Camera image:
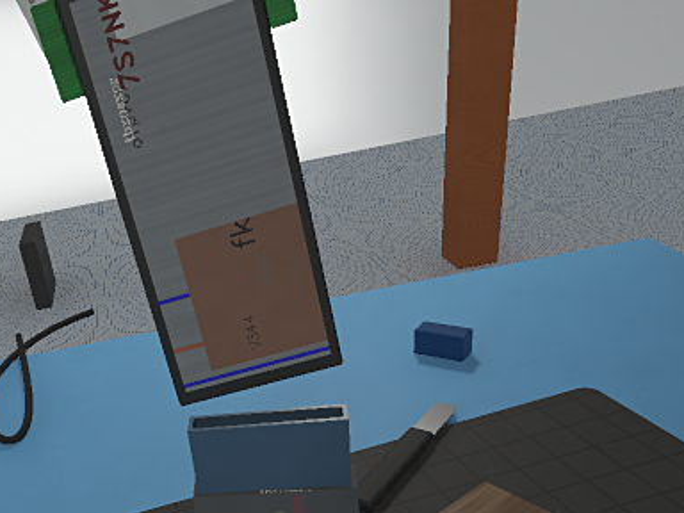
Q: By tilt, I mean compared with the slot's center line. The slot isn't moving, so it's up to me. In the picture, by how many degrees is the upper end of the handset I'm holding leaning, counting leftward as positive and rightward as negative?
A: 8°
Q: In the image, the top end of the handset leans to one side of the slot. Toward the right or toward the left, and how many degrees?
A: Toward the left, 8°
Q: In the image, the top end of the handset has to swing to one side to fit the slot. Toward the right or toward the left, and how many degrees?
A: Toward the right, 8°
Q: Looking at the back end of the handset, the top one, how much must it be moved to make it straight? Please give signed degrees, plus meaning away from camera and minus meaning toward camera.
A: -10°
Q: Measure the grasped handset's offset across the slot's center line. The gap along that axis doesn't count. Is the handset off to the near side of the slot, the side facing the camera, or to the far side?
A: near
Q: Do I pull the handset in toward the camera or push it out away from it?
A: Push it out away from the camera, 20 mm.
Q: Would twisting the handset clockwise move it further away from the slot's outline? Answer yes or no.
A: No
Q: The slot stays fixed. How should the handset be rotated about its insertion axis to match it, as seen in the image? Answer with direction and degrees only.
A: clockwise 6 degrees
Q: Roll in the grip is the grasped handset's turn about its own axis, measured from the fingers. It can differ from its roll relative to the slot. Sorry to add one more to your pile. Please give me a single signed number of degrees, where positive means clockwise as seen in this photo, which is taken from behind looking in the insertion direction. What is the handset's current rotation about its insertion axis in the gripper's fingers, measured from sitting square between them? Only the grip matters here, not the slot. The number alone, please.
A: -6
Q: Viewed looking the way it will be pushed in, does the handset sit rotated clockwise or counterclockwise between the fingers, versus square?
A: counterclockwise
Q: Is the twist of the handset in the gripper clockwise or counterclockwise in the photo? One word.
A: counterclockwise
